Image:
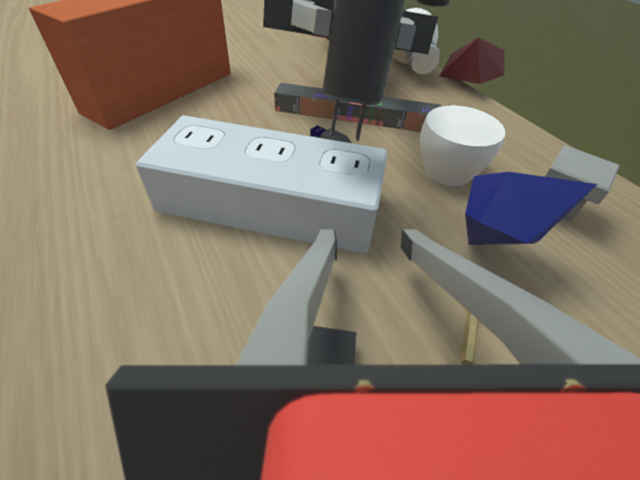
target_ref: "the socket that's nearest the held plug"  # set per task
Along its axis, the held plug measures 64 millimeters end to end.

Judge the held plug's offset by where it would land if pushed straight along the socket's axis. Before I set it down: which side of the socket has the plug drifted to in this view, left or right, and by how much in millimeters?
Left, 1.7 millimeters
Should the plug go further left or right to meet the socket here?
right
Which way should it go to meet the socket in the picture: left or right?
Right
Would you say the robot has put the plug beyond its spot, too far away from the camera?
No
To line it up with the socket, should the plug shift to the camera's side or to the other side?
the other side
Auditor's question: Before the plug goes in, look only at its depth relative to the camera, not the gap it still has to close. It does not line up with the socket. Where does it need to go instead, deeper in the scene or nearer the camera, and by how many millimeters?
Deeper in the scene, 2.0 mm
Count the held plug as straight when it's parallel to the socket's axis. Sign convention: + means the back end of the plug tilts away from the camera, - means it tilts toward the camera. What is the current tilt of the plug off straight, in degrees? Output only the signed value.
+15
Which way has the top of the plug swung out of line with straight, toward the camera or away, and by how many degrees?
Away from the camera, 15°
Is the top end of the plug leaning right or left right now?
Right
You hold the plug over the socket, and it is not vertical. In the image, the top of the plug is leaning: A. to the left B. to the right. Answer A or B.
B
